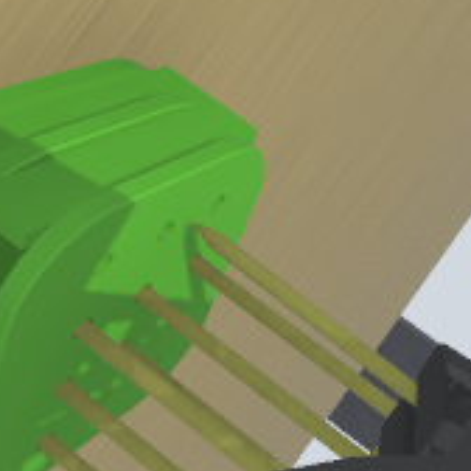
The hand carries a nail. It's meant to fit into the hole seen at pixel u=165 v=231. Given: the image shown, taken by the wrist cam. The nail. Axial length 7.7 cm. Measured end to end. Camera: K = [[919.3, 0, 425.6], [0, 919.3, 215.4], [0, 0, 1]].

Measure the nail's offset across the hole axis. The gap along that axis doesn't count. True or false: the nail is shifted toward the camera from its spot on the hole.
False

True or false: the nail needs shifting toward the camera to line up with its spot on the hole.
True

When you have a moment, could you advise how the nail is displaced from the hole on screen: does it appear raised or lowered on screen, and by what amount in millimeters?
Raised, 4.0 mm

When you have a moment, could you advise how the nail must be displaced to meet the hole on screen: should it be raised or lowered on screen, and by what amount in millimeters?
Lowered, 4.0 mm

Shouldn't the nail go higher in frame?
No
